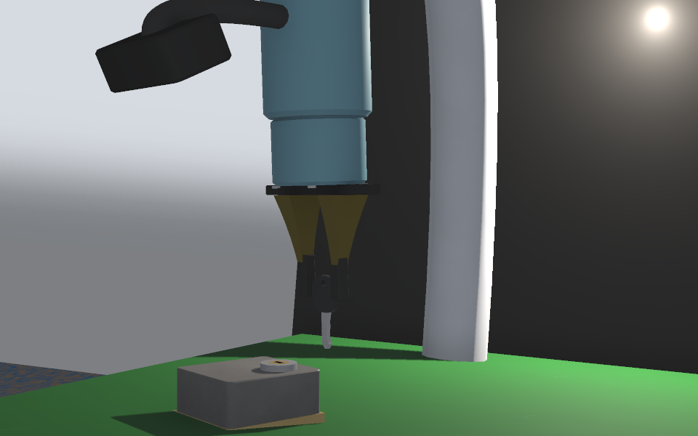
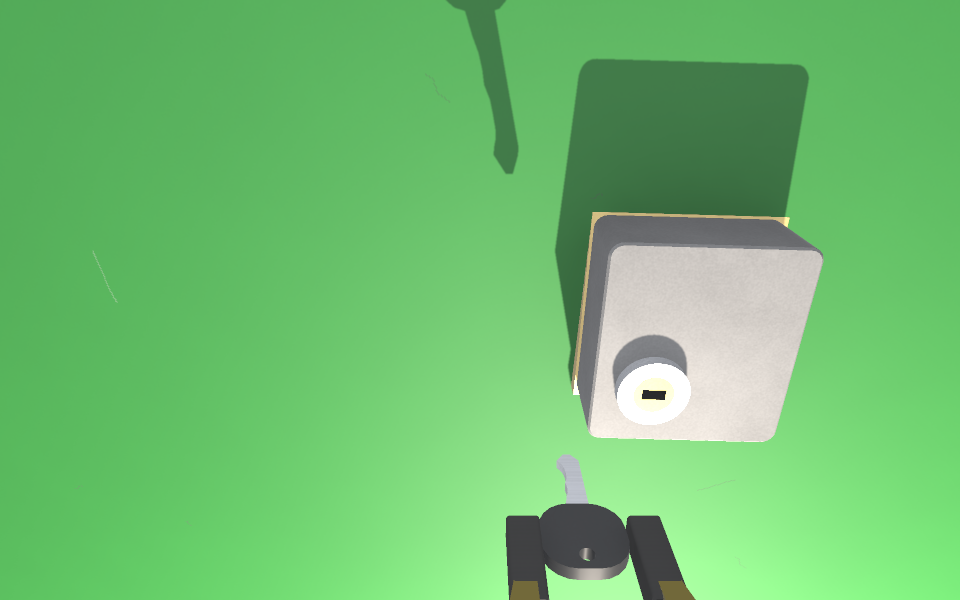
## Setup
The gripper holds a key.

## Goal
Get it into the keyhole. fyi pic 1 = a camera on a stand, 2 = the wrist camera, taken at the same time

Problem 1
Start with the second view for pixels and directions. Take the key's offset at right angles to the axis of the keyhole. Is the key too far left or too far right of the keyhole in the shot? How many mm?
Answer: Left, 31 mm
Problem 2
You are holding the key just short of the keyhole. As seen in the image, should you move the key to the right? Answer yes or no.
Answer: Yes
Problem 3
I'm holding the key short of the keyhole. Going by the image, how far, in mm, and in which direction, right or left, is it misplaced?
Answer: 31 mm, left
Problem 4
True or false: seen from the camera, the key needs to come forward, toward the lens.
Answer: True
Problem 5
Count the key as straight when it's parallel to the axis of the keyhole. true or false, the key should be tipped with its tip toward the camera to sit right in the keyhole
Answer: true
